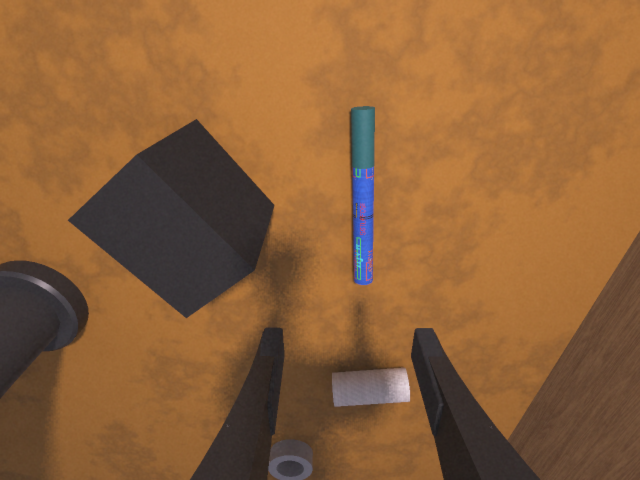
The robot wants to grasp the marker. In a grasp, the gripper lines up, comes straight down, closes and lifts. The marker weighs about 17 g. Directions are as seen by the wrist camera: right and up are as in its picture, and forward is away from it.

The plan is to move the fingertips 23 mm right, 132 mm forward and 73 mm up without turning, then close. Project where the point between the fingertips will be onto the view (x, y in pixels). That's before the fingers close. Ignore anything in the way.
[364, 201]

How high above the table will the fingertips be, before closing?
3 mm

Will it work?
Yes

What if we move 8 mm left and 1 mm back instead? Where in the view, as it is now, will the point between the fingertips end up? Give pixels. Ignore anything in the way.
[328, 342]

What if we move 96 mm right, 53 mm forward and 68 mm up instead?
[510, 195]

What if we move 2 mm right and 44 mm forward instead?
[345, 319]

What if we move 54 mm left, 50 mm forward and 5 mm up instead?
[243, 308]
